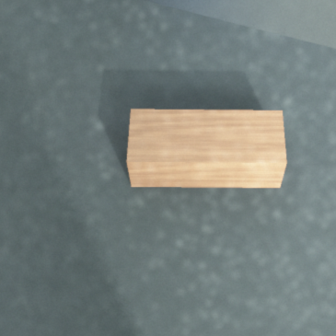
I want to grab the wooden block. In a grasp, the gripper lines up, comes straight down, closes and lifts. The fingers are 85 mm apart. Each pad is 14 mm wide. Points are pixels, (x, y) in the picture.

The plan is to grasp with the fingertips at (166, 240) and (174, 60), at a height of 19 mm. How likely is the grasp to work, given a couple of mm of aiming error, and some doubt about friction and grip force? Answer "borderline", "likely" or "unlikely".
borderline
